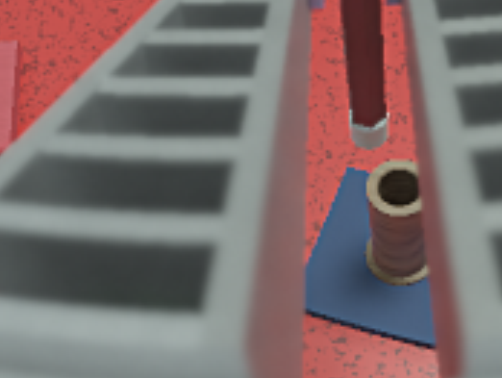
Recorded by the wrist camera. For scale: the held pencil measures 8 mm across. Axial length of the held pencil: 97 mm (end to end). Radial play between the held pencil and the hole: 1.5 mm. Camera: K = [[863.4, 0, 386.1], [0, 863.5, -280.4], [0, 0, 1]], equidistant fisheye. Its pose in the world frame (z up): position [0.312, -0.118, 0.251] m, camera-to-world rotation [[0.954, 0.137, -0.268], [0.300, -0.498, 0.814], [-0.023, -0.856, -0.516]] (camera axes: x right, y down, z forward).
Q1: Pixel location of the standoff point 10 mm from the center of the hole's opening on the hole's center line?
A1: (399, 168)
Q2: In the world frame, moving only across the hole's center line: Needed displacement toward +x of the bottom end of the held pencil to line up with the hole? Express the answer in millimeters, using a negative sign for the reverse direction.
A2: 3.5
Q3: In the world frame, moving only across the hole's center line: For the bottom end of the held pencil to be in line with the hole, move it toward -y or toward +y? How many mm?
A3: 9.0 mm +y
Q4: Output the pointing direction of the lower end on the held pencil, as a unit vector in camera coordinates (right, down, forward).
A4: [0.02, 0.86, 0.52]
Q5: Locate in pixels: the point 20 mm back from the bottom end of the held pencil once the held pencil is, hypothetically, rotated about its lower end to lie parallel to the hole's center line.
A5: (365, 84)
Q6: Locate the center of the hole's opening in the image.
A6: (399, 186)
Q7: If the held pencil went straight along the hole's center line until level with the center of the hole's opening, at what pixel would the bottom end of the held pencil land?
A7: (375, 212)
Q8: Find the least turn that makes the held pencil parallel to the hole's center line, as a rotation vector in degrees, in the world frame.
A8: [0, 0, 0]
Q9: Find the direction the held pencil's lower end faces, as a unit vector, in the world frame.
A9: [0.00, 0.00, -1.00]
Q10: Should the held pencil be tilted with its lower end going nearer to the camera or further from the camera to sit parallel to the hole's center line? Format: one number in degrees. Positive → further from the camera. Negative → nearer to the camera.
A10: 0
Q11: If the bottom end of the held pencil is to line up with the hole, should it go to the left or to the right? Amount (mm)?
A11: 6.3 mm right
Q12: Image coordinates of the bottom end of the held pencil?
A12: (369, 136)
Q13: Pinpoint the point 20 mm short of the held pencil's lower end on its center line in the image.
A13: (365, 84)
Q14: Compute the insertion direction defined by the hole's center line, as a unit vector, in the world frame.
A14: [0.00, 0.00, -1.00]
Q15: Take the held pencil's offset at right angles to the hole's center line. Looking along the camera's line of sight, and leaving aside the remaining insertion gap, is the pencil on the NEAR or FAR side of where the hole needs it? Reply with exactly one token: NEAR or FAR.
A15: NEAR
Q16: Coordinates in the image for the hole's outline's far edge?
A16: (398, 168)
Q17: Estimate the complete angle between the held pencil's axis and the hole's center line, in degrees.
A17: 0
